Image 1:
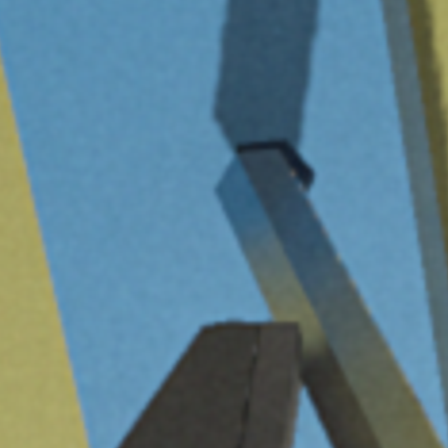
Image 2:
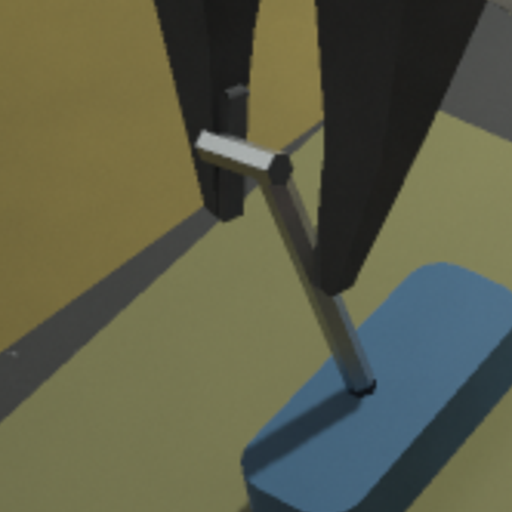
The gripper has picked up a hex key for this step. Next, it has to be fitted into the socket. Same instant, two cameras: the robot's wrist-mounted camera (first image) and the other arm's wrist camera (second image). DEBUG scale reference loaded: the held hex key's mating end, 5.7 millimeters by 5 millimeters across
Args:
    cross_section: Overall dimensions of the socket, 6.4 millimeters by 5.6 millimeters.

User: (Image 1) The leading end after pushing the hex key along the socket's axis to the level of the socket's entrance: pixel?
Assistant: [259, 172]
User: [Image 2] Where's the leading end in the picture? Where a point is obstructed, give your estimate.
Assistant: [360, 383]
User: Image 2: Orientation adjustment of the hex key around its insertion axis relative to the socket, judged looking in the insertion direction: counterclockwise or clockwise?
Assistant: counterclockwise
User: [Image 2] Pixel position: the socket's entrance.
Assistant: [360, 386]
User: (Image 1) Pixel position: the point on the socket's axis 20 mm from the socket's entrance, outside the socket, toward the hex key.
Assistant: [234, 329]
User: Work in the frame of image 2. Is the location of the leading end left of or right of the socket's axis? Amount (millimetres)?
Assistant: 0.1 mm right
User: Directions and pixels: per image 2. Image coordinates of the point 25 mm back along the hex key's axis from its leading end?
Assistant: [315, 275]
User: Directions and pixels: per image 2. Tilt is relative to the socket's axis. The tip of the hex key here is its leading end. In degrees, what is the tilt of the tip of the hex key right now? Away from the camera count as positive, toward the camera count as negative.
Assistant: -11°
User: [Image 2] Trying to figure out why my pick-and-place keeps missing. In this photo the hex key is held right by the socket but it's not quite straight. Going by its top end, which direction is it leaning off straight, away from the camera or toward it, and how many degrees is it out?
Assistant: Away from the camera, 11°
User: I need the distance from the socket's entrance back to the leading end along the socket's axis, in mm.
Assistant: 1.8
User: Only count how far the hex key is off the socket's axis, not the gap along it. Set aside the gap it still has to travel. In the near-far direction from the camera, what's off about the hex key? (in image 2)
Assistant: It's too near the camera.
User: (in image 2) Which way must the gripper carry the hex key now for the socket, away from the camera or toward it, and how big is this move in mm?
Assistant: Away from the camera, 0.8 mm.
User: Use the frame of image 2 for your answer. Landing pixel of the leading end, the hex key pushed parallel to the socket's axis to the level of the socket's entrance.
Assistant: [361, 389]
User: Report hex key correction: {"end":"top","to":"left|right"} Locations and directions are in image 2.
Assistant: {"end":"top","to":"right"}
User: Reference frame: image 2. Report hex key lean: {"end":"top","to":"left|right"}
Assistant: {"end":"top","to":"left"}
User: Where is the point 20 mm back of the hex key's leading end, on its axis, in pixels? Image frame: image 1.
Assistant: [322, 316]
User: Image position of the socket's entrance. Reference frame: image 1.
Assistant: [269, 179]
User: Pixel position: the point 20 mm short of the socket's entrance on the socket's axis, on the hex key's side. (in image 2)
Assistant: [352, 311]
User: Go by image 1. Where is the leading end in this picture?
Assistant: [256, 183]
